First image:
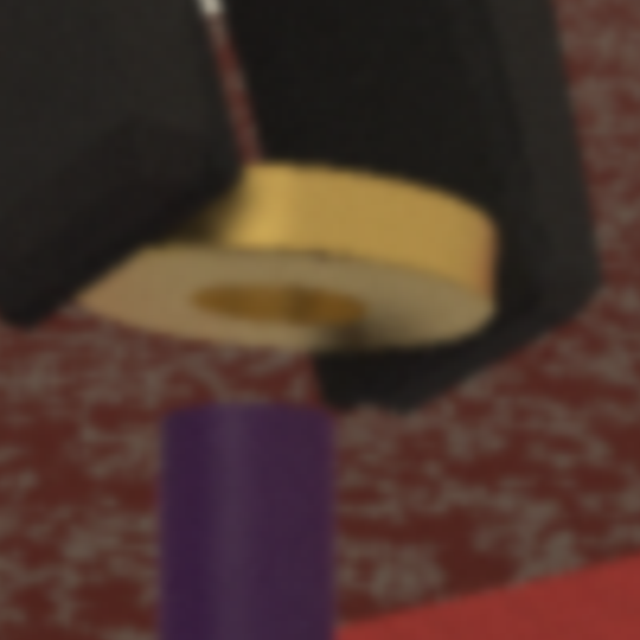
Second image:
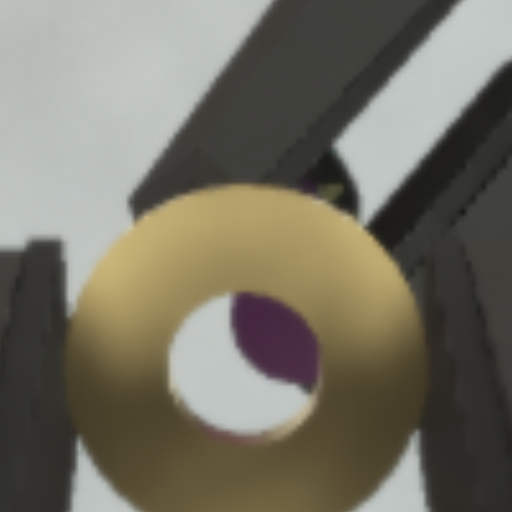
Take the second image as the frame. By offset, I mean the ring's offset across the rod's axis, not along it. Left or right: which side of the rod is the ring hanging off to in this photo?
left
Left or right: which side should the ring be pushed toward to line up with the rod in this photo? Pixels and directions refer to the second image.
right
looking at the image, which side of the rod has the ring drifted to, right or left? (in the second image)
left
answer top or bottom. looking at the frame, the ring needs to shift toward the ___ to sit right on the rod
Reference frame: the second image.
top
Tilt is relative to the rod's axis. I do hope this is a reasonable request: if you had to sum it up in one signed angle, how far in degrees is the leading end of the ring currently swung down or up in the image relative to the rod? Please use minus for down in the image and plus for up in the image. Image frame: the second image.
-4°
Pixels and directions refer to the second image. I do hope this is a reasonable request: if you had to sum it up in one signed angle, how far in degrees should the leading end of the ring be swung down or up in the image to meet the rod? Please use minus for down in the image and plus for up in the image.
+4°
